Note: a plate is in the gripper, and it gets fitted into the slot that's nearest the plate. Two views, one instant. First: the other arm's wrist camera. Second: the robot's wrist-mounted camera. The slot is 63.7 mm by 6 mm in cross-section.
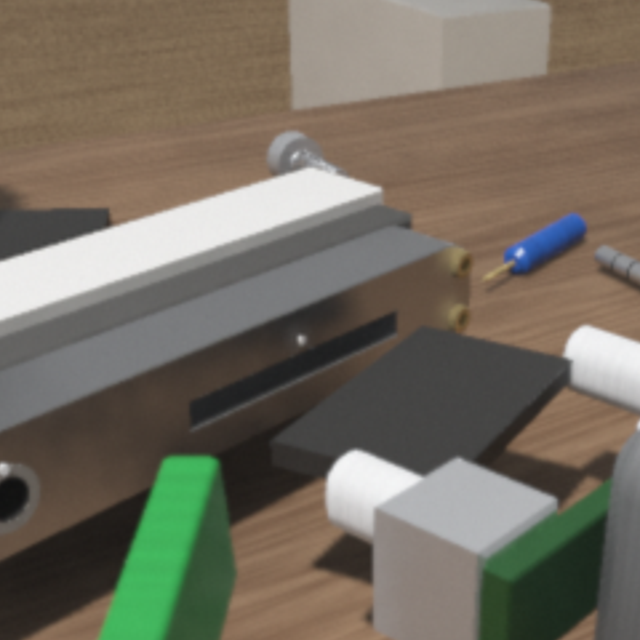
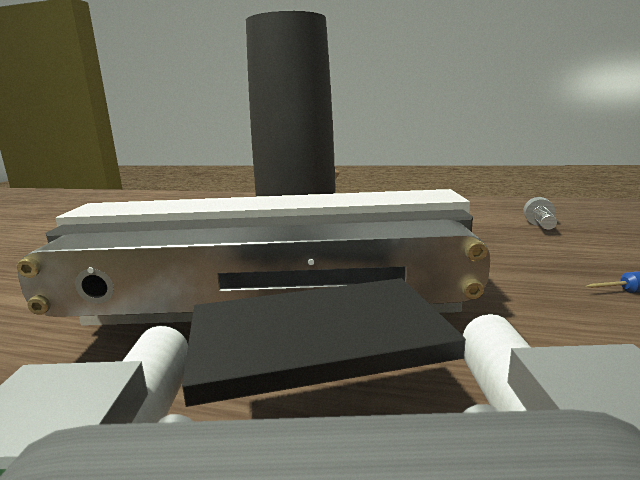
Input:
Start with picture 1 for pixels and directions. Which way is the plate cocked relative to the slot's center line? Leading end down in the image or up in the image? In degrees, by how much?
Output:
Down, 7°
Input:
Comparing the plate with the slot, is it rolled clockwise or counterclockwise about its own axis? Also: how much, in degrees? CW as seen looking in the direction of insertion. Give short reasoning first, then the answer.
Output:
Across its leading end, its midline runs from (352, 377) to (353, 400)
Matched to the slot, that would run from (352, 377) to (353, 400)
So it's rolled about 0°
=> 0°
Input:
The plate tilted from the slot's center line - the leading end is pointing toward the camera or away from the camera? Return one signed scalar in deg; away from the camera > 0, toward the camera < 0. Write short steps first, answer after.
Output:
Leading end at (352, 389)
30 mm back along its center line: (483, 421)
If it were straight, that would be at (467, 434)
The difference has a component of 13.4 px away from the camera
At about 2.6 px/mm, that's 13.4 / 2.6 = 5.2 mm
Its rear end leans asin(5.2 / 30) = 10° that way, so its leading end points toward the camera
=> -10
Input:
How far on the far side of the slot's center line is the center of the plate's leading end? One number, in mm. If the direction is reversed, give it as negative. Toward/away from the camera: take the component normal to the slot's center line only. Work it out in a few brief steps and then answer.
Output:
Picture 1: leading end at (352, 389), slot at (302, 366)
Picture 2: leading end at (303, 298), slot at (311, 278)
Let g be the gap along the axis, d the offset away from picture 1's camera, and s the offset downward in picture 1
s ≈ 0.5 mm
In picture 1 it looks 11.4 mm out along the axis: 0.78 g + 0.63 d = 11.4
In picture 2 it looks -2.4 mm across the axis (right is positive): 0.87 d - 0.49 s = -2.4
Solving: g = 16.6 mm, d = -2.5 mm
=> -2.5
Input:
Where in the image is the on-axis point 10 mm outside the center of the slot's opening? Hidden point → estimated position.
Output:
(336, 379)
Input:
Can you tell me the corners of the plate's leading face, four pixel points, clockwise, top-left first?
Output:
(270, 440), (421, 325), (421, 346), (271, 464)
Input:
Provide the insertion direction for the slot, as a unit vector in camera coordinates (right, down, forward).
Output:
[-0.81, -0.36, 0.47]
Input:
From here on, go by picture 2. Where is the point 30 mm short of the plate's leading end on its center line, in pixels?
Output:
(326, 353)
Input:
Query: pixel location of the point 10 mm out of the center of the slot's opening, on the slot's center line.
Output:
(311, 291)
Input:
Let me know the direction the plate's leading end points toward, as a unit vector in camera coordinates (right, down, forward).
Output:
[-0.21, -0.28, 0.94]
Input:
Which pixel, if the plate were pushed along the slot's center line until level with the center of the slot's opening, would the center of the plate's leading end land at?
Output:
(304, 276)
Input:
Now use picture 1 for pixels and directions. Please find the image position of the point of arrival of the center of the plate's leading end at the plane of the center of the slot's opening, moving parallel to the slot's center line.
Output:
(294, 365)
